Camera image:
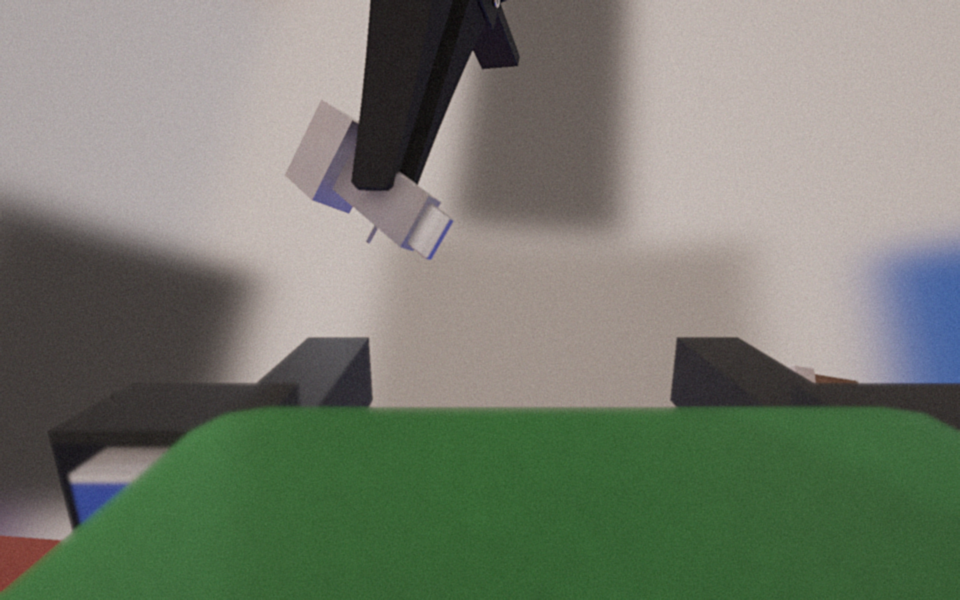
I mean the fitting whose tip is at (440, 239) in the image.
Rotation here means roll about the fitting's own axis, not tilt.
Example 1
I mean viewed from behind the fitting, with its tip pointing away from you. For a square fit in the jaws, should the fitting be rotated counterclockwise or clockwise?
Counterclockwise
